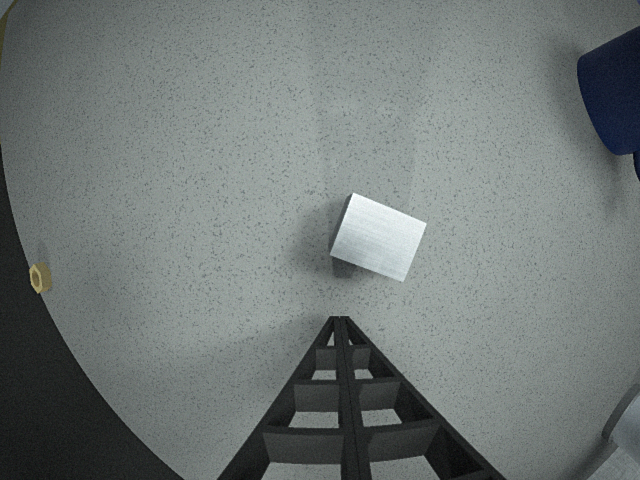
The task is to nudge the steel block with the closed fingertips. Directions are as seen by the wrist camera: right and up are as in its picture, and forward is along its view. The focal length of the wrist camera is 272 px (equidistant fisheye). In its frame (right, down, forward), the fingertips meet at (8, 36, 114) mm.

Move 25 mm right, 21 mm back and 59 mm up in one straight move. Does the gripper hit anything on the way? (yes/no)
yes

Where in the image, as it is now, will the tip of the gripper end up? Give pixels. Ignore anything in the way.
(412, 176)

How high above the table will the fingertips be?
28 mm

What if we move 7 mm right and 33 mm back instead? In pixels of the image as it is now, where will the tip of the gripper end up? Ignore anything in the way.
(368, 351)

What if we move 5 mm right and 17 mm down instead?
(348, 357)

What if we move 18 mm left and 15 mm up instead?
(296, 289)
